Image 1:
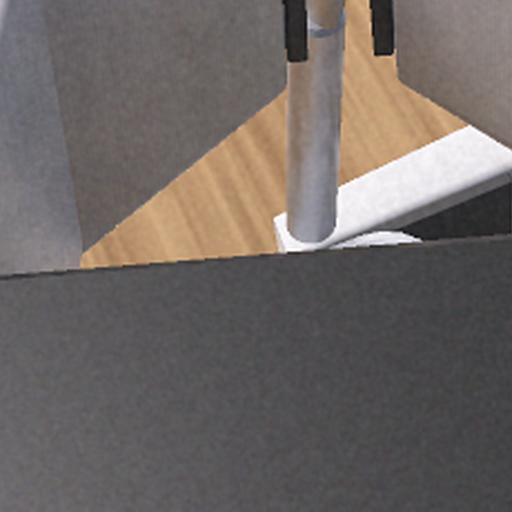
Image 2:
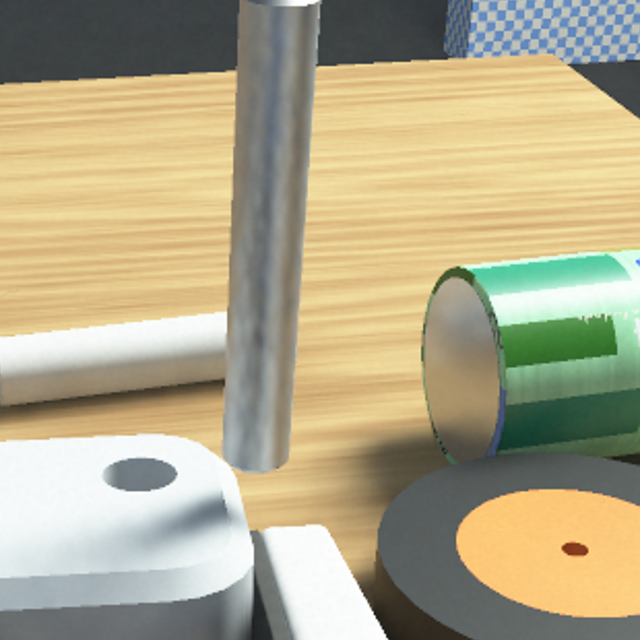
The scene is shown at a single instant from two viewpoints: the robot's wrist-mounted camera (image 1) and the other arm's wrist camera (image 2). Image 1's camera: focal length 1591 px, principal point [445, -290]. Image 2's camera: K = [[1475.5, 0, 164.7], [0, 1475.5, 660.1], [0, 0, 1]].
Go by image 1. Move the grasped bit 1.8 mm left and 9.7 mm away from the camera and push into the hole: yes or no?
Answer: No. That move goes the wrong way. Swing the grasped bit's back end 2° toward the camera, pivoting on its leading end. Move the grasped bit 1.8 mm left and 9.7 mm toward the camera. Then guide it straight in.
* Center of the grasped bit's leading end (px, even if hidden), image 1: [311, 224]
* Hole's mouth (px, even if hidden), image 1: [296, 332]
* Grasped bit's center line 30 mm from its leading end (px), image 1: [316, 35]
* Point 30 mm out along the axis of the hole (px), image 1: [289, 163]
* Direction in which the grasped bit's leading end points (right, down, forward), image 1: [-0.07, 0.76, 0.64]
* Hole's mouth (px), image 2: [139, 474]
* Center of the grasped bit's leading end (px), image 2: [255, 460]
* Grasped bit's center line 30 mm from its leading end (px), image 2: [277, 44]
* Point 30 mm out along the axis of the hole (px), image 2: [127, 77]
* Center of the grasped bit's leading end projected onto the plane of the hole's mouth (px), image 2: [254, 496]
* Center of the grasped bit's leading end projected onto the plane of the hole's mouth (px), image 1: [311, 239]
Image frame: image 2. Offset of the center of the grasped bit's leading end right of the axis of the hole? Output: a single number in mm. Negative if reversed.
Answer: 9.0
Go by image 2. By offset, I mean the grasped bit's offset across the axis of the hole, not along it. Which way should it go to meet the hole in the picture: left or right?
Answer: Left
